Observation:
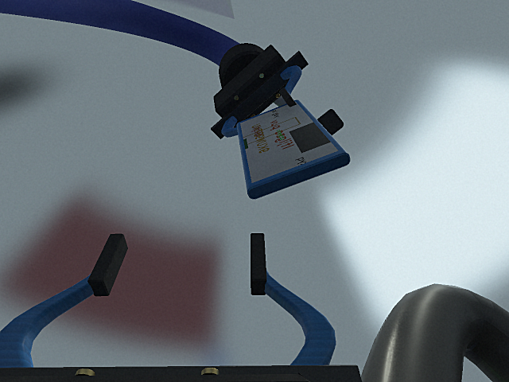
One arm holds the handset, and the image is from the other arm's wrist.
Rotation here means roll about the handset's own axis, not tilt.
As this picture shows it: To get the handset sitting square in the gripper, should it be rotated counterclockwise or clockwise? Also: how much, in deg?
20 degrees counterclockwise

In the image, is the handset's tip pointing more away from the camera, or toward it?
toward

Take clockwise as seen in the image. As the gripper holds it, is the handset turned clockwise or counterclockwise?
clockwise

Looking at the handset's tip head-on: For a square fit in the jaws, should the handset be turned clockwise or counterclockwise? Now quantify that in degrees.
20 degrees counterclockwise
